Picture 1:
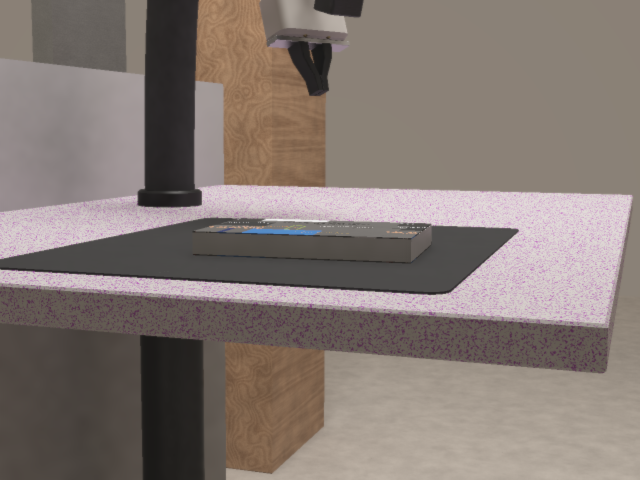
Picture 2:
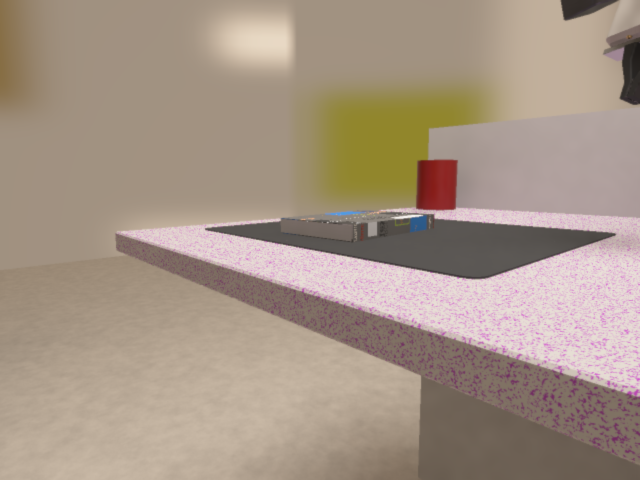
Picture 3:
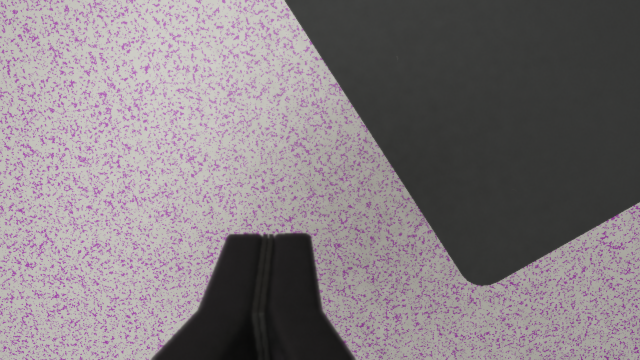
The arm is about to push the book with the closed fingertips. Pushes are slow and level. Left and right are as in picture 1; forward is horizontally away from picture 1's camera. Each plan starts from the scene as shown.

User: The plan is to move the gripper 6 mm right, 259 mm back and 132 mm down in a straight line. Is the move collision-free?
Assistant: No.

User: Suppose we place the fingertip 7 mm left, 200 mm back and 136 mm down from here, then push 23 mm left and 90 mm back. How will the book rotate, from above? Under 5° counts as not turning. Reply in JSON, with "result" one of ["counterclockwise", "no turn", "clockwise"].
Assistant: {"result": "counterclockwise"}

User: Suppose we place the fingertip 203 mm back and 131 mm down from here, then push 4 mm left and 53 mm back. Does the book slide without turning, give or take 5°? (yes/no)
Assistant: yes
